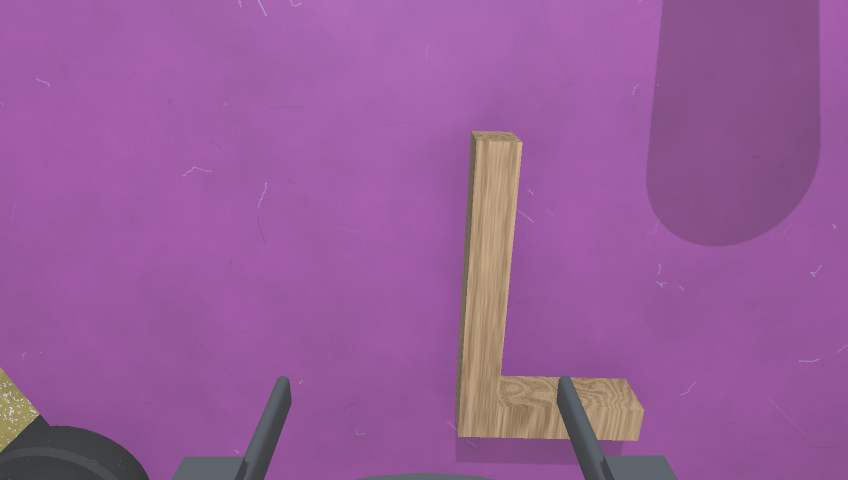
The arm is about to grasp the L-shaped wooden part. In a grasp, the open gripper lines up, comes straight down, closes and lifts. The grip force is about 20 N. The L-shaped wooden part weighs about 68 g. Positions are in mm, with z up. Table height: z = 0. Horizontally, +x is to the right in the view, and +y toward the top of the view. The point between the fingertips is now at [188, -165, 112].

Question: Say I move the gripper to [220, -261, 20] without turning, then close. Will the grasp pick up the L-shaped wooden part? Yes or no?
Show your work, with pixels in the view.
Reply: Open fingertips: [407, 434] and [559, 434]
Their height above the table: 20 mm
Way in: a finger hits the L-shaped wooden part at [568, 436].
Answer: No
